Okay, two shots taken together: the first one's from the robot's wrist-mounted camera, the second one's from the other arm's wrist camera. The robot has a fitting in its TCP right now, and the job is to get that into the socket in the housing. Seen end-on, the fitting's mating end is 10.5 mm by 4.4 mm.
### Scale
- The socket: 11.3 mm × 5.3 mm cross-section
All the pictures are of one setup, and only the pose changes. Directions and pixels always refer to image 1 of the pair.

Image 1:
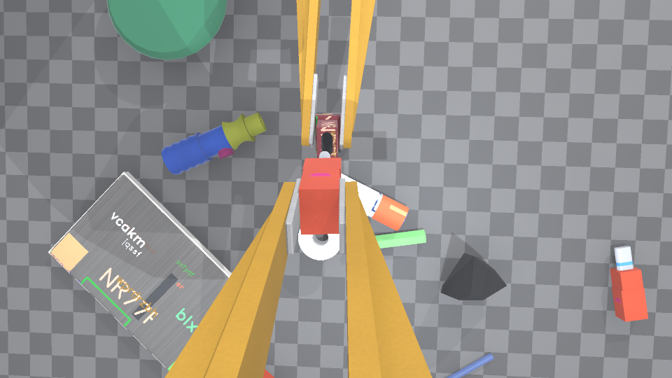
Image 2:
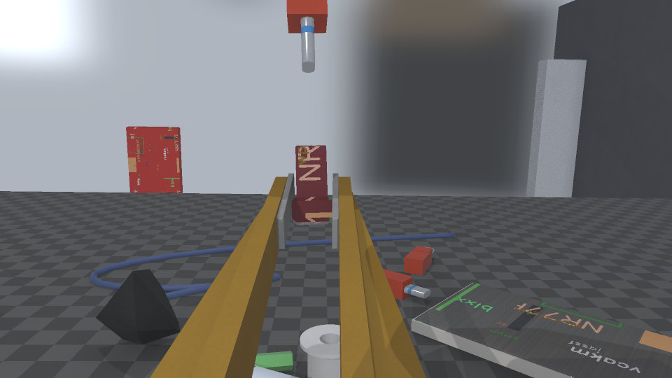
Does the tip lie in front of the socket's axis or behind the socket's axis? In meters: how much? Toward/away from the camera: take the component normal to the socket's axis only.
0.0000 m

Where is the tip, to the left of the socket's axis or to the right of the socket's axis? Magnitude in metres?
0.0000 m

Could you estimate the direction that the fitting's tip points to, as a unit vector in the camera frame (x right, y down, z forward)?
[0.01, -0.36, 0.93]

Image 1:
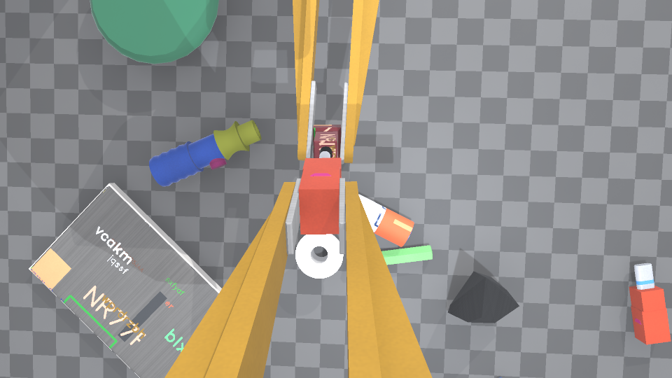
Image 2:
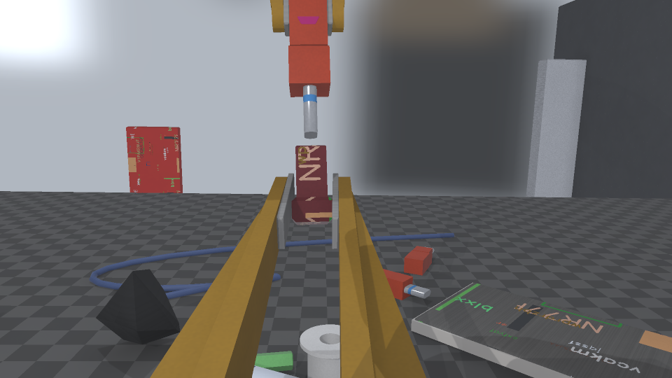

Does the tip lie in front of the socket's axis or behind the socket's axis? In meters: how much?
0.0000 m

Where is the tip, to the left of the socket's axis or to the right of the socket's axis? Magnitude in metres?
0.0002 m left

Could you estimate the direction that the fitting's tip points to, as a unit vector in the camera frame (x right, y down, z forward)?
[0.01, -0.36, 0.93]

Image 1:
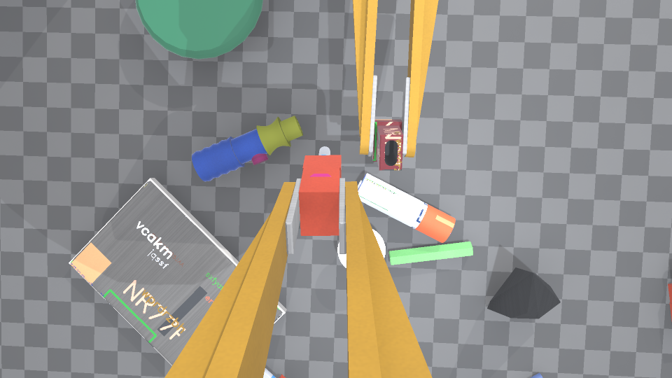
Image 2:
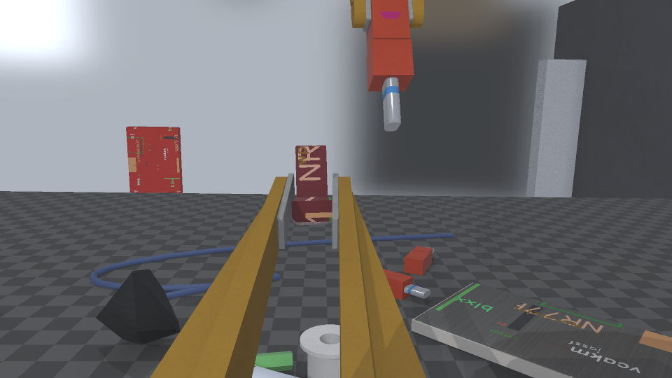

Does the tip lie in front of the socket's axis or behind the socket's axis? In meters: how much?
0.0034 m in front

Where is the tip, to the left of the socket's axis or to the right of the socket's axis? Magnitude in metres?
0.0274 m left

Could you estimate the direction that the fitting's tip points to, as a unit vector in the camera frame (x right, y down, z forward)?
[0.01, -0.41, 0.91]

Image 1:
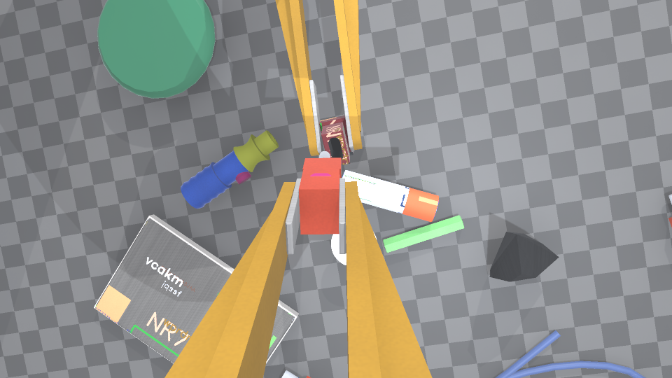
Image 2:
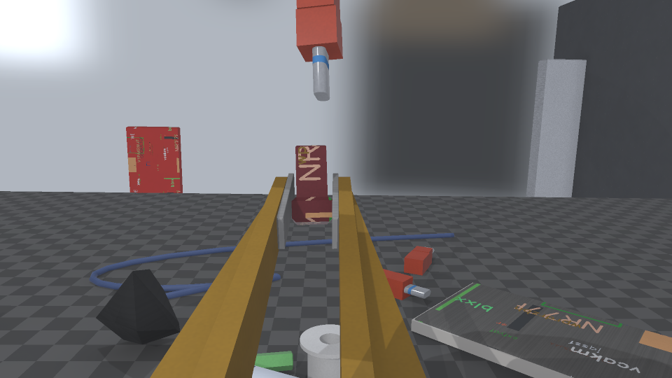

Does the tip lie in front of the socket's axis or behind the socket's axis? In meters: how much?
0.0008 m behind

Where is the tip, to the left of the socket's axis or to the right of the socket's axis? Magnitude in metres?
0.0042 m left

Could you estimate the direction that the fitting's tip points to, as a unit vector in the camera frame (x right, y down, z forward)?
[0.01, -0.36, 0.93]
